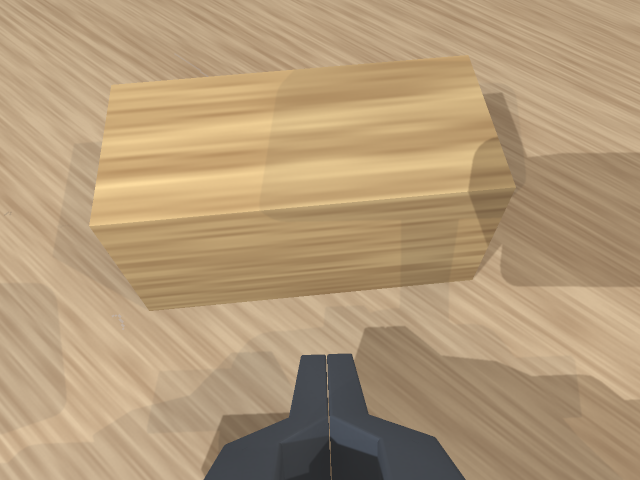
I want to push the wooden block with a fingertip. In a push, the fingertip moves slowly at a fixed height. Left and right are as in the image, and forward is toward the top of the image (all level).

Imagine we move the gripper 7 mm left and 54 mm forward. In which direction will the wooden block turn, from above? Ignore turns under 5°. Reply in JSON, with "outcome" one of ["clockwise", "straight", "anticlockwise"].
{"outcome": "straight"}
